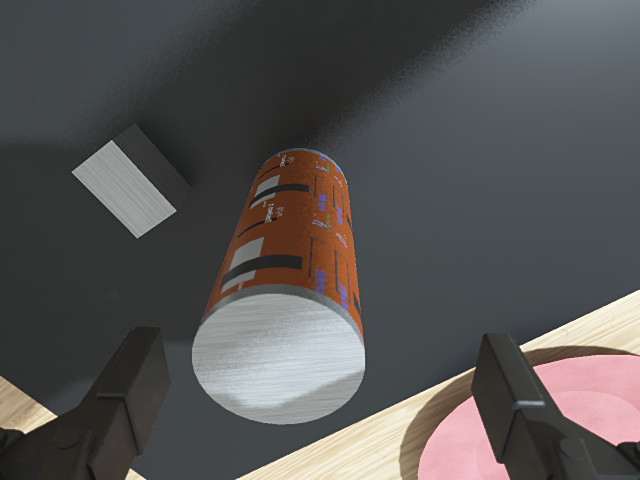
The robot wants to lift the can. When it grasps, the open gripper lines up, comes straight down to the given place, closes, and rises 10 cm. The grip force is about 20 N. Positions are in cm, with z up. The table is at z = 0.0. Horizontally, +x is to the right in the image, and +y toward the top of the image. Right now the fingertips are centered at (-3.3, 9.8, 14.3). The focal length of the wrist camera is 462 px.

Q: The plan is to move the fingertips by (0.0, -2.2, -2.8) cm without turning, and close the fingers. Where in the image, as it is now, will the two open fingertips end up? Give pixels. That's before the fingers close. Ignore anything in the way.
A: (200, 347) and (444, 351)

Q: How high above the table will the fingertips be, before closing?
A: 11.5 cm

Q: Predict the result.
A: It's held firmly, and lifts cleanly.
